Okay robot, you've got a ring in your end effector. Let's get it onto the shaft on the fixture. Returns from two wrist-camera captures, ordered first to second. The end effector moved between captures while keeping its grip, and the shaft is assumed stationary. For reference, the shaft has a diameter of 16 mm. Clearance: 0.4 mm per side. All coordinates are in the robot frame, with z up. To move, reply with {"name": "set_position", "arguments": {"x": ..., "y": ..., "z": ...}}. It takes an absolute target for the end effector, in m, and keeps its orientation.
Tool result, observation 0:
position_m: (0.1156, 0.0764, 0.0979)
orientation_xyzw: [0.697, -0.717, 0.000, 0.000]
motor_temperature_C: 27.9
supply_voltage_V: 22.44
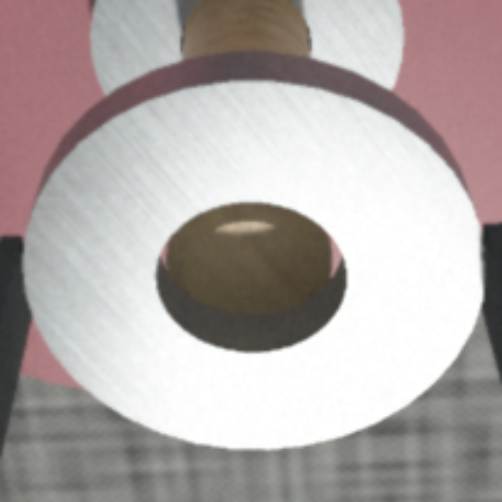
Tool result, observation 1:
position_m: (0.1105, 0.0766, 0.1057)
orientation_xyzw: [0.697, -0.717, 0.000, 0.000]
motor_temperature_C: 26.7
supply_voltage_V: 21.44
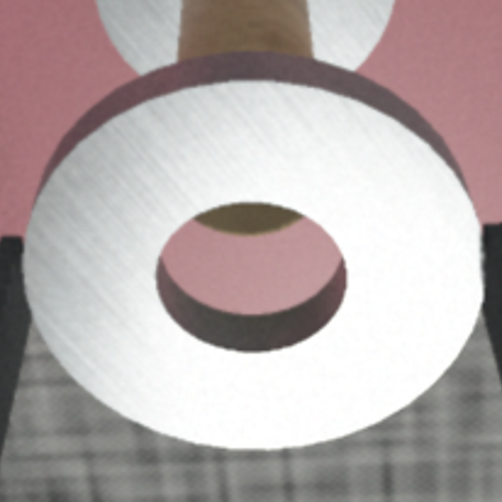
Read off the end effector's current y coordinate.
0.0766

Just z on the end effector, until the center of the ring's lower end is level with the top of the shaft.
{"name": "set_position", "arguments": {"x": 0.1105, "y": 0.0766, "z": 0.0960}}

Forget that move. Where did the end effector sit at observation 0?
(0.1156, 0.0764, 0.0979)
